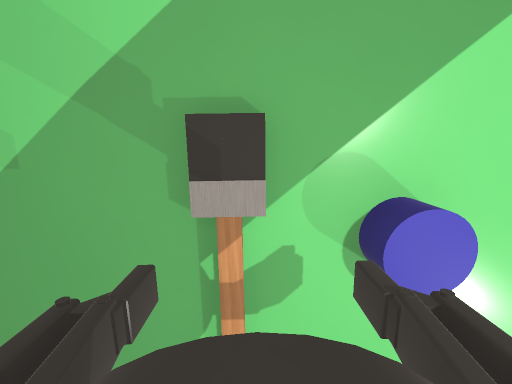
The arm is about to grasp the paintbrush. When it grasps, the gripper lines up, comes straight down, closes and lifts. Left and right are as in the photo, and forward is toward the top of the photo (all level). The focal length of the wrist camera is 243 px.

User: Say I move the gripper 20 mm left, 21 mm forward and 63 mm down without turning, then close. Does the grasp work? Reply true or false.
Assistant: true

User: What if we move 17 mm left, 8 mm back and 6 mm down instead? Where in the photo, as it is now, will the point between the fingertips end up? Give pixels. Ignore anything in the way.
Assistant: (223, 288)

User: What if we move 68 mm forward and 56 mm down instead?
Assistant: (254, 144)

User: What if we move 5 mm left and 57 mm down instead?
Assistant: (247, 238)

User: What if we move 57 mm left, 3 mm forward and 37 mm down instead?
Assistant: (167, 246)

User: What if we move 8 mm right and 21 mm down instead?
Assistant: (269, 261)

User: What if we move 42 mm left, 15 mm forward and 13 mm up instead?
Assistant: (161, 266)

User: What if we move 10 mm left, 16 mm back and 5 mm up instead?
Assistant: (235, 315)
